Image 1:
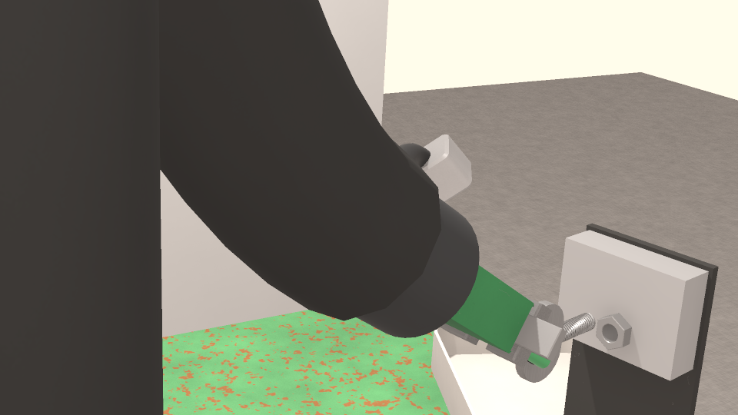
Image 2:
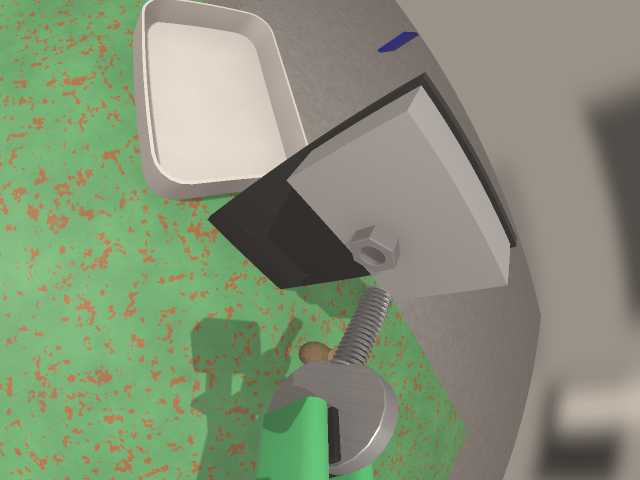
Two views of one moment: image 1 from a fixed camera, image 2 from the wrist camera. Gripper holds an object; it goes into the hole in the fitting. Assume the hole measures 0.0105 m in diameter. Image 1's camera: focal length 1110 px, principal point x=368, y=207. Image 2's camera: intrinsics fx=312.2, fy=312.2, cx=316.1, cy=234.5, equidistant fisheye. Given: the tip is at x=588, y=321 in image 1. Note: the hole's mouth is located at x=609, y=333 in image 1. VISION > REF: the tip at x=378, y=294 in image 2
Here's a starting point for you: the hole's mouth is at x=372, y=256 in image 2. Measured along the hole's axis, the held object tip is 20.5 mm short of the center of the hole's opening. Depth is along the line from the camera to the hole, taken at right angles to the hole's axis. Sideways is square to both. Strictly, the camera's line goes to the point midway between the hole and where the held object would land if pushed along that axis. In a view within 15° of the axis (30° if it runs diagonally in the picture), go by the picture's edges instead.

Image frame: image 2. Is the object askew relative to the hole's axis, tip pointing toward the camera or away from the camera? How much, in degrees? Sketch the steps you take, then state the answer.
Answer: Tip at x=378, y=294
30 mm back along its center line: x=341, y=376
If it were straight, that would be at x=341, y=376
The difference has a component of 0.0 px away from the camera
At about 0.86 px/mm, that's 0.0 / 0.86 = 0.0 mm
Its tail end leans asin(0.0 / 30) = 0° that way
So: 0°
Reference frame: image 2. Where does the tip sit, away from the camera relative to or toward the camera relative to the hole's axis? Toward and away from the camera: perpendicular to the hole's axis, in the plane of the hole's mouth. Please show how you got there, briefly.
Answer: Image 2: tip at x=378, y=294, hole at x=372, y=256
Image 1: tip at x=588, y=321, hole at x=609, y=333
Let g be the gap along the axis, d the offset away from image 2's camera, and s the offset to the right in image 2
s ≈ 7.6 mm
In image 2 it looks 10.3 mm out along the axis: 0.81 g + 0.59 d - 0.02 s = 10.3
In image 1 it looks -10.4 mm across the axis (down is positive): 1.0 d - 0.01 s = -10.4
Solving: g = 20.4 mm, d = -10.3 mm
So: toward
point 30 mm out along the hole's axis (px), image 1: x=576, y=347
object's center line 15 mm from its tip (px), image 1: x=571, y=328
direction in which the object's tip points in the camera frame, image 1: [0.73, -0.19, 0.65]
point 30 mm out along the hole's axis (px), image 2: x=342, y=320
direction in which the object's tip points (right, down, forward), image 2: [0.44, -0.69, 0.57]
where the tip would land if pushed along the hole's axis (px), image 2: x=397, y=248
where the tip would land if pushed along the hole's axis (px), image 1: x=611, y=311
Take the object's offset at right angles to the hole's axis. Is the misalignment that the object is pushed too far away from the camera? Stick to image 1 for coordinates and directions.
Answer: No
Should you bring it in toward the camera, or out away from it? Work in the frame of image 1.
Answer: Out away from it
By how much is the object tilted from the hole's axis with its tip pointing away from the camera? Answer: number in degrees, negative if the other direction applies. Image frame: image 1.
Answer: 0
